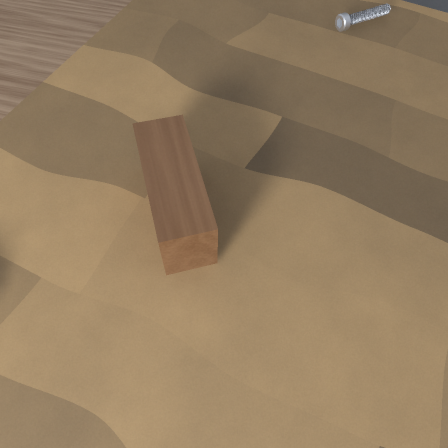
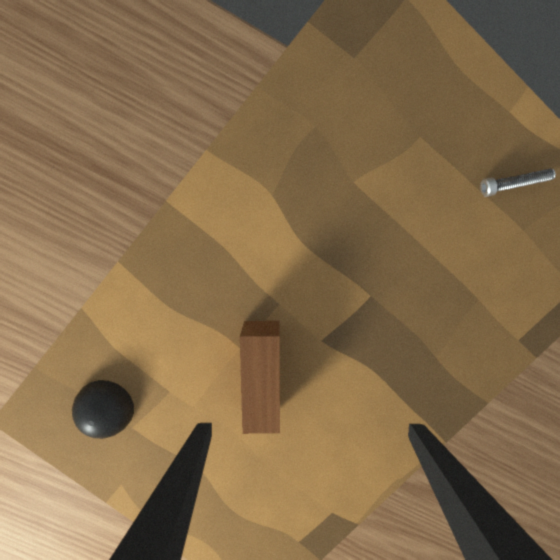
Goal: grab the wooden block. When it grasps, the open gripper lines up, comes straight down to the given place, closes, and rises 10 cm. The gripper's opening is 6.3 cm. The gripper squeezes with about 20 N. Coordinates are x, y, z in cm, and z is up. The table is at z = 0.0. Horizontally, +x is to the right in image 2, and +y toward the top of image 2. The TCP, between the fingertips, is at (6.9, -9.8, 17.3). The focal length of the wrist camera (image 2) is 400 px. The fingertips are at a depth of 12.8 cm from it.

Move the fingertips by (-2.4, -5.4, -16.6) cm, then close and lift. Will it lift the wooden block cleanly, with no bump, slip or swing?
Yes.

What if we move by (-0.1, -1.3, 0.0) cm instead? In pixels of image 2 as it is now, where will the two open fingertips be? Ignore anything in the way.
(211, 464) and (404, 465)

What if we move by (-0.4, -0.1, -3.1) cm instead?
(214, 387) and (373, 387)

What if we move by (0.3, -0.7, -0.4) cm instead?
(222, 440) and (411, 441)

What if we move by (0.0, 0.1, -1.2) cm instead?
(217, 407) and (397, 408)
